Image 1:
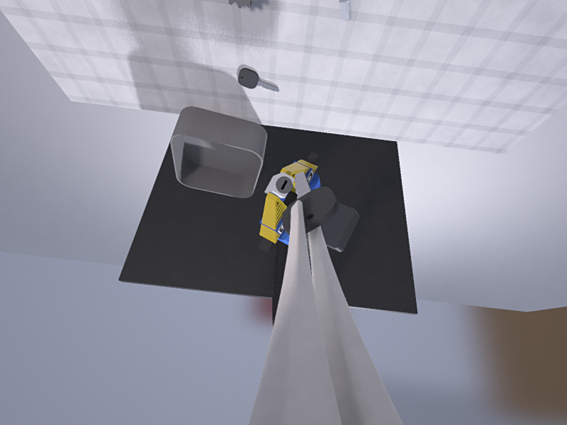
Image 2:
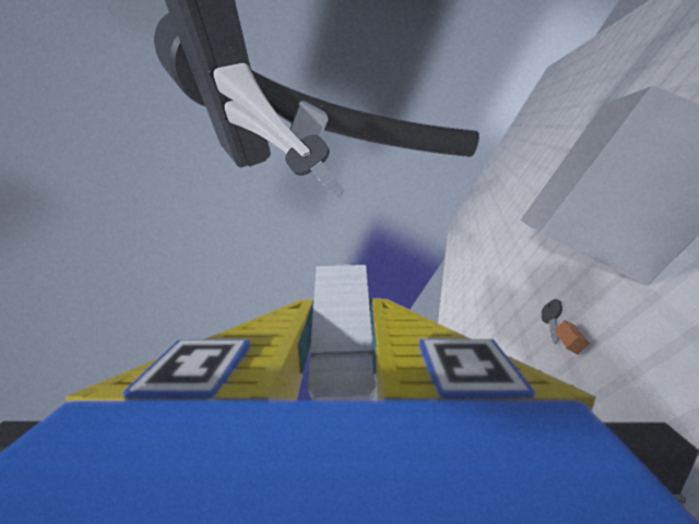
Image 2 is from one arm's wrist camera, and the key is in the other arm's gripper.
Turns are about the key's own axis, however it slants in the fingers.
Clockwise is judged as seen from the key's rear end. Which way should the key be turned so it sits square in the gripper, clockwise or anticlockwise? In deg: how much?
Anticlockwise, 24 degrees
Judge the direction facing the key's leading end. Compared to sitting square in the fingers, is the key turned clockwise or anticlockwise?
Anticlockwise
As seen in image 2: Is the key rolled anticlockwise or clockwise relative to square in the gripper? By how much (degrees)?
Anticlockwise, 24 degrees
